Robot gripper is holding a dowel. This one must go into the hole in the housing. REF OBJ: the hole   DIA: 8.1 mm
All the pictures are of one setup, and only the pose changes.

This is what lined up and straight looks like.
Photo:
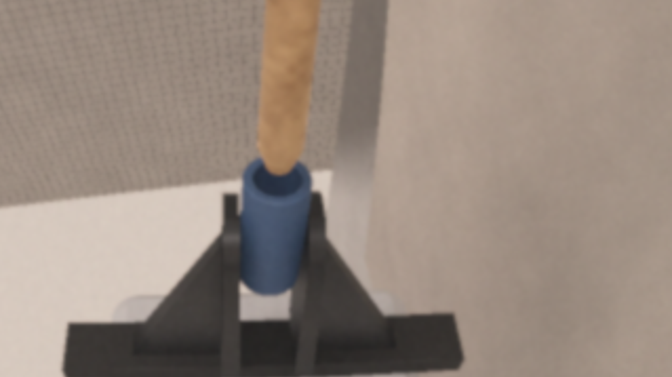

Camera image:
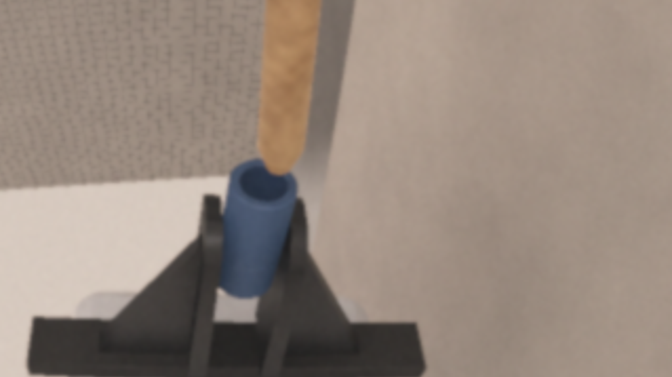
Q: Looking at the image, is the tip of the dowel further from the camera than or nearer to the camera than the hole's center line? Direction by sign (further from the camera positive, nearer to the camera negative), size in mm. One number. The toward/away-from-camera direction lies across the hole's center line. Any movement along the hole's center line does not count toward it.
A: 0.4
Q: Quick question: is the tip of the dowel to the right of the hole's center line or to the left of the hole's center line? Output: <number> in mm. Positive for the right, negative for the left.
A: 1.7
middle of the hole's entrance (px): [264, 182]

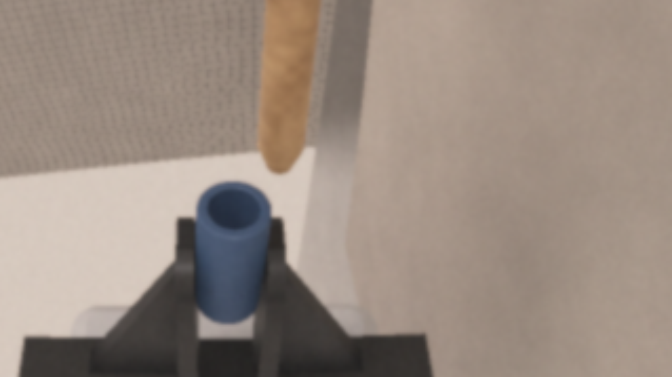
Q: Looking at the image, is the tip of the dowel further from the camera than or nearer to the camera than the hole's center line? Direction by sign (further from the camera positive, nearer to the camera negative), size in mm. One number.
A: 9.5
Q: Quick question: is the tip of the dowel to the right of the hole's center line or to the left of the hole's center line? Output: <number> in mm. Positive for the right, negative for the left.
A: 6.2
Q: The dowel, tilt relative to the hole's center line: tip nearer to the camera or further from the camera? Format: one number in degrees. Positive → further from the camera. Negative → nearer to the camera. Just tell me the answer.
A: -2
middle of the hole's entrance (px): [234, 207]

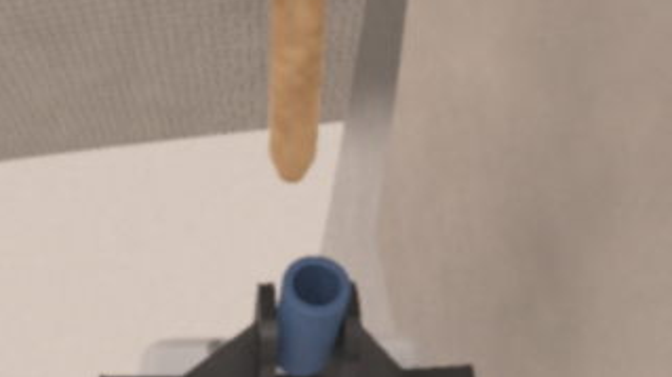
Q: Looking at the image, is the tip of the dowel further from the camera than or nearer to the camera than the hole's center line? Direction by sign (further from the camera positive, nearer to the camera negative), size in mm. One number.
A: 10.6
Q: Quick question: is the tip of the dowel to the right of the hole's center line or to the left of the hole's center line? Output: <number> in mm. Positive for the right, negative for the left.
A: -7.3
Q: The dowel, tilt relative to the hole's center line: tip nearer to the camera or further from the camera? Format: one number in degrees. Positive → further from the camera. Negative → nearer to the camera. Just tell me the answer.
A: -8
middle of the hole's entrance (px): [316, 283]
